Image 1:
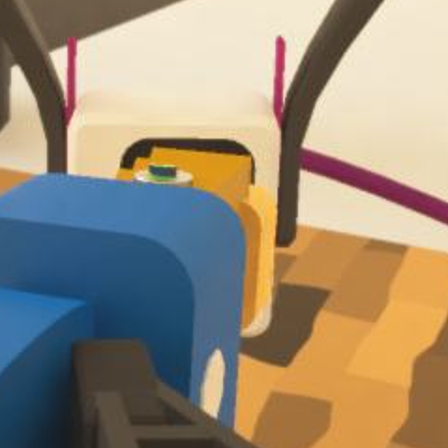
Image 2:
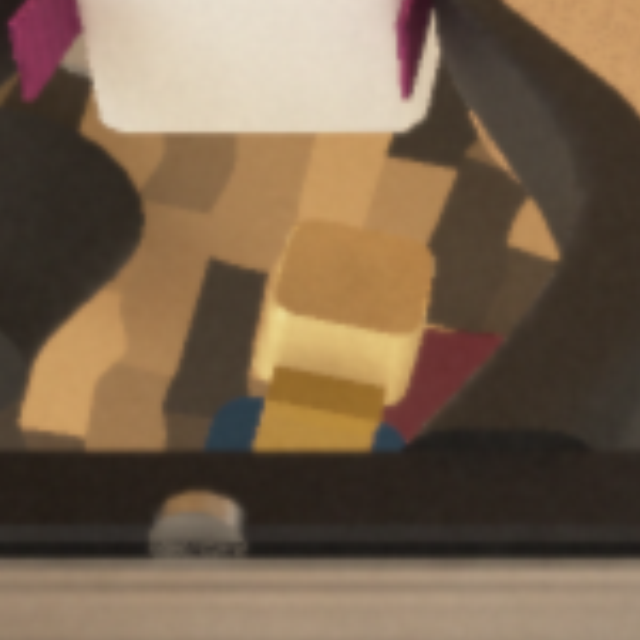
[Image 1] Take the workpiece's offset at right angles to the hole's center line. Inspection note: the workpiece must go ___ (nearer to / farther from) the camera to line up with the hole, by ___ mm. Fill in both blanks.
Farther from, 2.5 mm

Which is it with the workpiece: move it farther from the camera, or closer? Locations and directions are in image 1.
Move it farther from the camera, 2.5 mm.

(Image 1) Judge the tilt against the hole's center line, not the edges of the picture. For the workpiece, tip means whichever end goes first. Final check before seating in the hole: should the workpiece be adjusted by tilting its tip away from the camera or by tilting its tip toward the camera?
It should be adjusted by tilting its tip 4° toward the camera.

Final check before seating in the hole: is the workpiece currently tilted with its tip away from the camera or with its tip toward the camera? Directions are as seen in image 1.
It is tilted with its tip 4° away from the camera.

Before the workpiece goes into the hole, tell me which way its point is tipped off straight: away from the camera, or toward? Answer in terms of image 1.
Away

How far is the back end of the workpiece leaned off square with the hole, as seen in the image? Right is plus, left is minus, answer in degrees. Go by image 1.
-16°

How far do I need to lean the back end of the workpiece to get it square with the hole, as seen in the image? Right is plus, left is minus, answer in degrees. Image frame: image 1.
16°

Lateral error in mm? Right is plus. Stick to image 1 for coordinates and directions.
3.3 mm

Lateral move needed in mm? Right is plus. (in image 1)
-3.3 mm

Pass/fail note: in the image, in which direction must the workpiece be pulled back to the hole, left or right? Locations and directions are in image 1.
Left
